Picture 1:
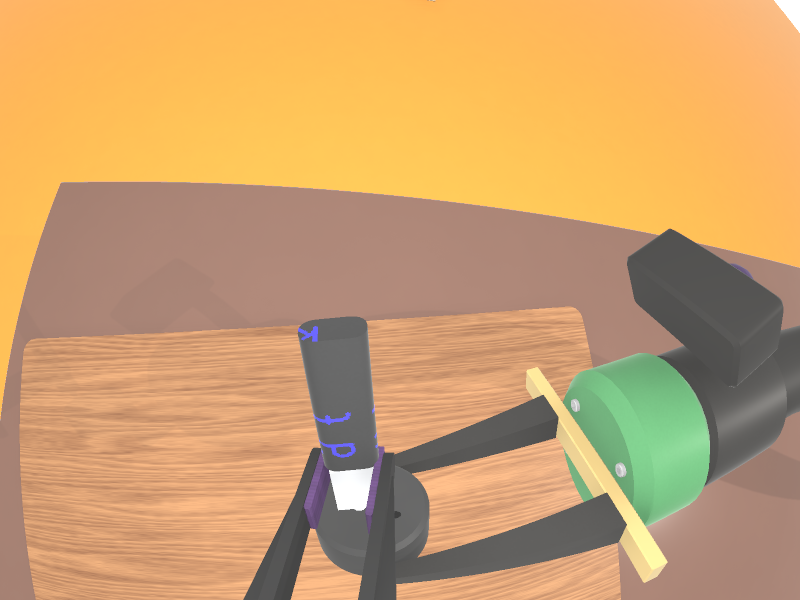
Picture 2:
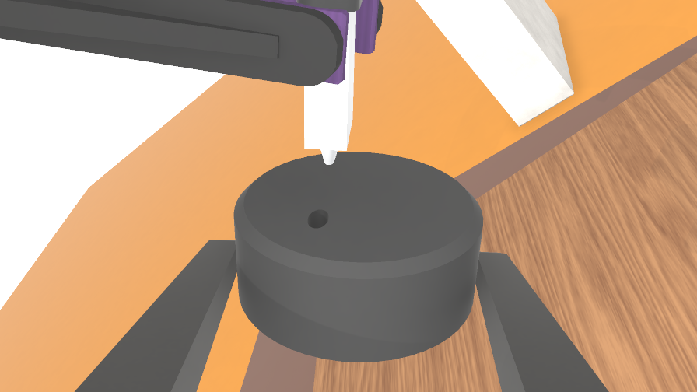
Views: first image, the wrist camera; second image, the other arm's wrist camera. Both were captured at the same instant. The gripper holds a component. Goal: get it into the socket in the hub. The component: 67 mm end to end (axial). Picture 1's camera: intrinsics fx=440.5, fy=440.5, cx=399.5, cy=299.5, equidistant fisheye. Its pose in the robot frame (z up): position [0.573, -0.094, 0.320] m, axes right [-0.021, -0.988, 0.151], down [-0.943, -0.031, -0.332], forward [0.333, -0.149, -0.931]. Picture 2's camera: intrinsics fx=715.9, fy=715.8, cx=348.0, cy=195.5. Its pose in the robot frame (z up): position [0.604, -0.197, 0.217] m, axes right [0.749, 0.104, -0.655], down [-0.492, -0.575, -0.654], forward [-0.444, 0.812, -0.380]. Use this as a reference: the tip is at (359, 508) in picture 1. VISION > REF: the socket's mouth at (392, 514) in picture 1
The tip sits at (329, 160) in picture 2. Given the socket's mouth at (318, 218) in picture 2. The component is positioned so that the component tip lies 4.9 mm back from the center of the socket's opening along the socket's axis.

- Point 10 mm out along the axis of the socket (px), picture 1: (391, 497)
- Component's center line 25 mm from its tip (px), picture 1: (351, 457)
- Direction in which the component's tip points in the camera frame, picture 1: [0.03, 0.87, 0.49]
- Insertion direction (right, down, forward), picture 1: [0.03, 0.87, 0.49]
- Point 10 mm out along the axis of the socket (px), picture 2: (318, 157)
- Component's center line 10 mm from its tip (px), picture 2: (330, 100)
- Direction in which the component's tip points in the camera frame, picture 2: [-0.02, 0.88, 0.47]
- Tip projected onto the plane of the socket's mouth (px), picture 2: (329, 188)
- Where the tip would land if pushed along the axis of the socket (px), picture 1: (361, 516)
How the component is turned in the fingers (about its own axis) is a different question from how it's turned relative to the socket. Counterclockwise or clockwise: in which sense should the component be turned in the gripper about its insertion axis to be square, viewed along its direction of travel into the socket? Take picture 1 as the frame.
Clockwise
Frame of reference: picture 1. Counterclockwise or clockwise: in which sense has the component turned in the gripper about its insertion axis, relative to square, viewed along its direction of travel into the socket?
Counterclockwise
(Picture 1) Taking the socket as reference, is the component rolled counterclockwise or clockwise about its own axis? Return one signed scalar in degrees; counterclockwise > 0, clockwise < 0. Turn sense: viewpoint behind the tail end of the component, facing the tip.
3
